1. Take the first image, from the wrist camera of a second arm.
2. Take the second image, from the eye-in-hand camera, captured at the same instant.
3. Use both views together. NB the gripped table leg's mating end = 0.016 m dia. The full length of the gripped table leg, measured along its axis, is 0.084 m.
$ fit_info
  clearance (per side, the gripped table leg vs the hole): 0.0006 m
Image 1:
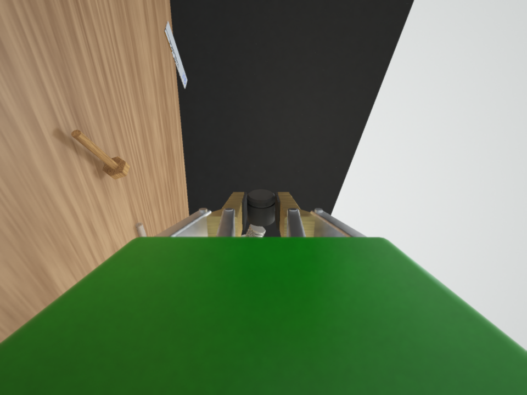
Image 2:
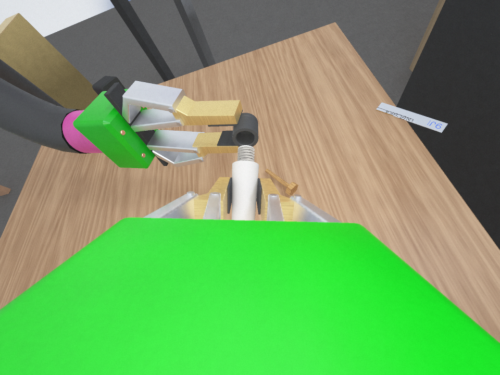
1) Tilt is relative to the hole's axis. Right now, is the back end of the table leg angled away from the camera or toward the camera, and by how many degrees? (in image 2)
Away from the camera, 21.5 degrees
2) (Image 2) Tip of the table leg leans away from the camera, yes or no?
No
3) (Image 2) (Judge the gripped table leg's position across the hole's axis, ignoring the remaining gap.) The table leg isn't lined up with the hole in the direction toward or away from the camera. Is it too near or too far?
Too far
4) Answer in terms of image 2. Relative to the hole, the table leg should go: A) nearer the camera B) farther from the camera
A
